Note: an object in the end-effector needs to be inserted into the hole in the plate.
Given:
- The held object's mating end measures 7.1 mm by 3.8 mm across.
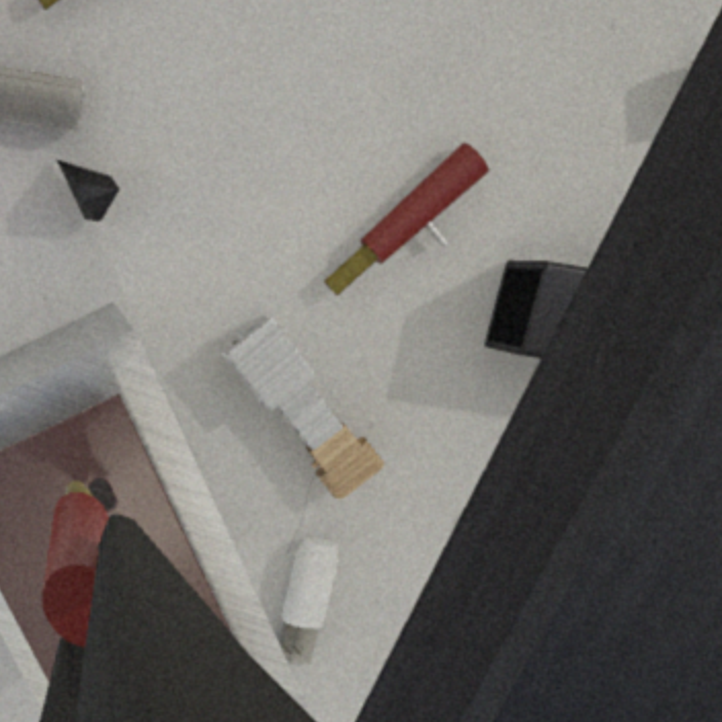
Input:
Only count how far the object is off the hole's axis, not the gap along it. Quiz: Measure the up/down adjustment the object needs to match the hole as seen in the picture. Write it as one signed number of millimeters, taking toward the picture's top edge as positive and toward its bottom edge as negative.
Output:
-2.7 mm
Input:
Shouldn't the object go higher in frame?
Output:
No
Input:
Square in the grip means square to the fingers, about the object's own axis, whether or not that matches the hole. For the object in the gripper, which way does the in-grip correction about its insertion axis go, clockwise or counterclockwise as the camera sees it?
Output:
counterclockwise
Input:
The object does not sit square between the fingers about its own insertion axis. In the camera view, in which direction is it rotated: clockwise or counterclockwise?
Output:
Clockwise
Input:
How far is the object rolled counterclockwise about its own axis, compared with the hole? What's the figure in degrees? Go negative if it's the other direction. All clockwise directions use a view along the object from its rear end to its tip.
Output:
+14
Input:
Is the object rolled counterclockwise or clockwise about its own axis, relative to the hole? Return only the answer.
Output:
counterclockwise
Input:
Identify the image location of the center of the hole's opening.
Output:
(102, 495)
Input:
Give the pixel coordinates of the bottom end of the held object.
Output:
(81, 495)
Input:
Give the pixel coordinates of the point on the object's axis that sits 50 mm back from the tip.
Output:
(83, 579)
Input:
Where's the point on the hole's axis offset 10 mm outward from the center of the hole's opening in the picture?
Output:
(104, 507)
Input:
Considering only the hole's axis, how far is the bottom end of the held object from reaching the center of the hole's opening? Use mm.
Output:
Can't tell exactly when looking along the axis: probably 0 to 15 mm. A look from the side would help.
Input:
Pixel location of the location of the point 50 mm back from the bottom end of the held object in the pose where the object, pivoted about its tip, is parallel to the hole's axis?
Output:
(83, 579)
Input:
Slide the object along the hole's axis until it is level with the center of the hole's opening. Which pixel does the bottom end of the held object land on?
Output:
(80, 483)
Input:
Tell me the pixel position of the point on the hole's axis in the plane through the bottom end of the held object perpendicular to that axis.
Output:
(104, 508)
